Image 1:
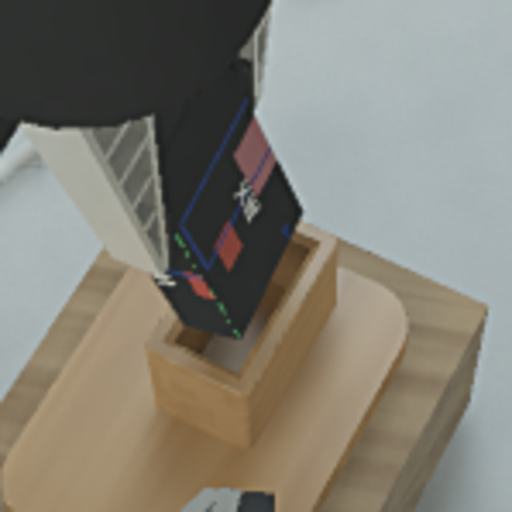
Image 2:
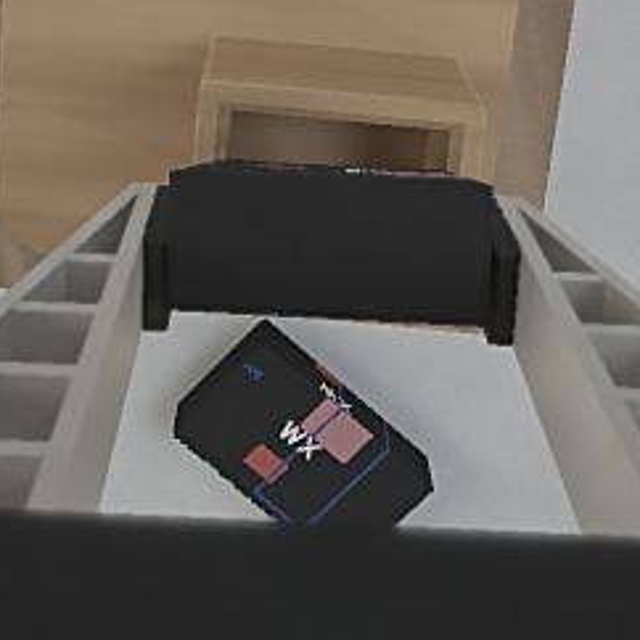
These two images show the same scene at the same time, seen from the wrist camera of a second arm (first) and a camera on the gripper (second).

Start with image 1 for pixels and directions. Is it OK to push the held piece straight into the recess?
Not yet. Swing the held piece's rear end 16° to the right and 6° nearer to the camera, pivoting on its tip. Roll it 3° clockwise, as seen from its rear end. Shift the held piece 0.7 mm to the left and 1.9 mm further from the camera. Then push it straight in.
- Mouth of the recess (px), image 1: (243, 291)
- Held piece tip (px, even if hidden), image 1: (245, 270)
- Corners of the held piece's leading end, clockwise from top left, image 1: (251, 206), (300, 217), (240, 338), (190, 325)
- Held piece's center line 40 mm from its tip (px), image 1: (169, 139)
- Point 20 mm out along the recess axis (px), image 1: (240, 238)
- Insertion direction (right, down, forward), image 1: [-0.02, 0.47, 0.88]
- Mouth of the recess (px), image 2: (335, 172)
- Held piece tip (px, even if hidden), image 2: (327, 213)
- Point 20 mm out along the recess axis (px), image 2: (341, 228)
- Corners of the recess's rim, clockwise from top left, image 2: (229, 112), (452, 133), (440, 230), (220, 209)
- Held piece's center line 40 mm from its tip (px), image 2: (327, 241)
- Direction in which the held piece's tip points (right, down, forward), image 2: [0.07, 0.07, 1.00]
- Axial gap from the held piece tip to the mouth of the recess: 11.4 mm
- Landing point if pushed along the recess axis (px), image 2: (324, 182)
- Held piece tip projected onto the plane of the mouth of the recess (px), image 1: (247, 300)
